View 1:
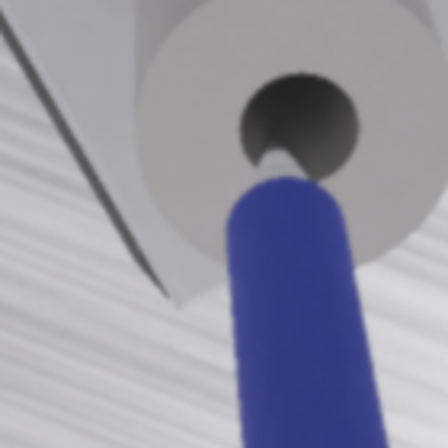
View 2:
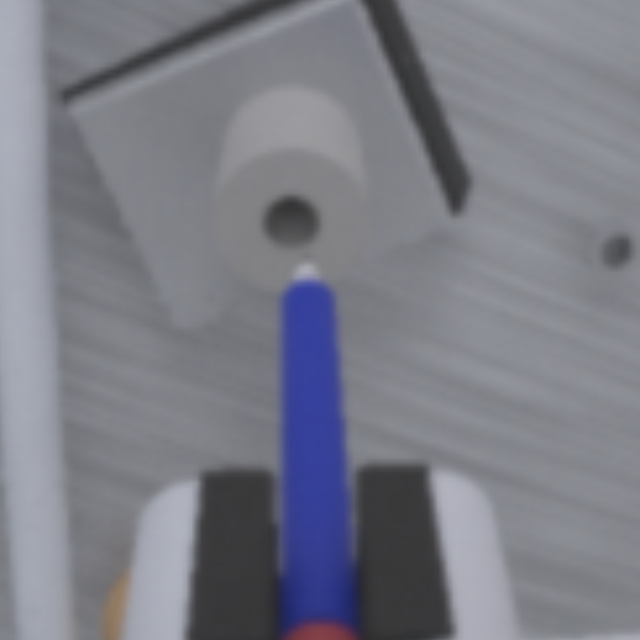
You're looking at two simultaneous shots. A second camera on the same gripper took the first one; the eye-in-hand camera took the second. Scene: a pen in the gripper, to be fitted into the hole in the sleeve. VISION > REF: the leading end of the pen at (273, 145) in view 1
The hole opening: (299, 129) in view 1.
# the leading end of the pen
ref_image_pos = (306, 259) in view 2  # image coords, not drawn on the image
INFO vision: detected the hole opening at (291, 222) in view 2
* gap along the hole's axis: 7.5 mm

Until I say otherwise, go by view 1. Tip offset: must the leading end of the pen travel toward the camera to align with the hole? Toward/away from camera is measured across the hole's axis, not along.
no

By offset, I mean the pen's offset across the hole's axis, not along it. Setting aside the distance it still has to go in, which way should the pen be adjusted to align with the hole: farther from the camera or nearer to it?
Farther

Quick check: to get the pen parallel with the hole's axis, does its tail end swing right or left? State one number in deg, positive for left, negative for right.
0
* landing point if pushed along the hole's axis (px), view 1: (267, 102)
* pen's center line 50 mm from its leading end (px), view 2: (314, 464)
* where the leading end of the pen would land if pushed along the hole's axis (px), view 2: (305, 236)

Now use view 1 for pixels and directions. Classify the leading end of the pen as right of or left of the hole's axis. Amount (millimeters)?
left, 1.8 mm
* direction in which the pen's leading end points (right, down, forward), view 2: [0.02, -0.31, 0.95]
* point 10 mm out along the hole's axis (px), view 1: (310, 190)
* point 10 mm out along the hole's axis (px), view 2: (291, 252)

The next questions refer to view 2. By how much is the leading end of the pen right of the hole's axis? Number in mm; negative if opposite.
2.0

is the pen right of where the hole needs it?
yes
